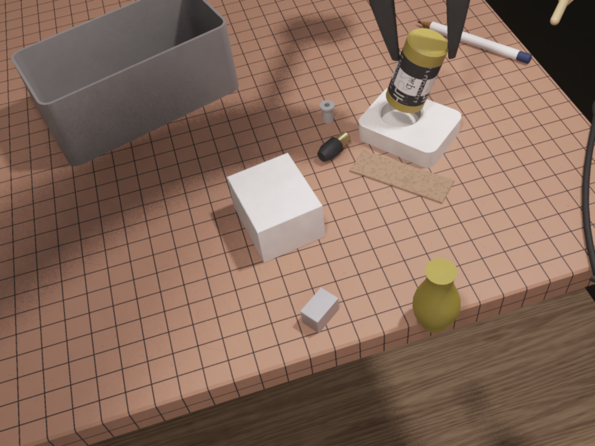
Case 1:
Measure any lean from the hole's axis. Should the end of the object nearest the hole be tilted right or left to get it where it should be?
right
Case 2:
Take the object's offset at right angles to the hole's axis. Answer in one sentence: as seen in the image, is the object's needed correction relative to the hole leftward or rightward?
Its needed correction is leftward.
